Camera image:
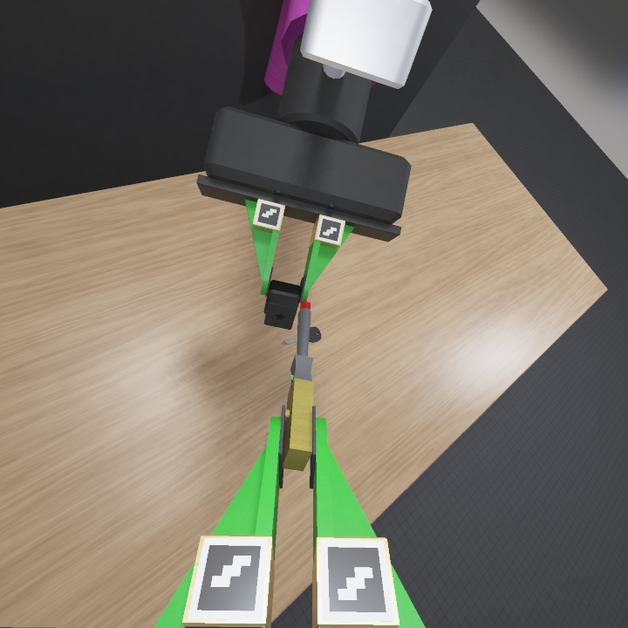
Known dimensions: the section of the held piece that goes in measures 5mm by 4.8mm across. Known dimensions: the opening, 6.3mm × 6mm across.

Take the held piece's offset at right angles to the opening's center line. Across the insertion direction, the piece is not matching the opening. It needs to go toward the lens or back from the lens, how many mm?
Back from the lens, 32.6 mm.
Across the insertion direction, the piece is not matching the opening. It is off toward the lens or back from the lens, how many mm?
Toward the lens, 32.6 mm.
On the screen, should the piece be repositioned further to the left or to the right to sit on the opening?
It should be repositioned further to the left.
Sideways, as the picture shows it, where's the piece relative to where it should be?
Too far right
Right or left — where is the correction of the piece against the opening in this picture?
Left
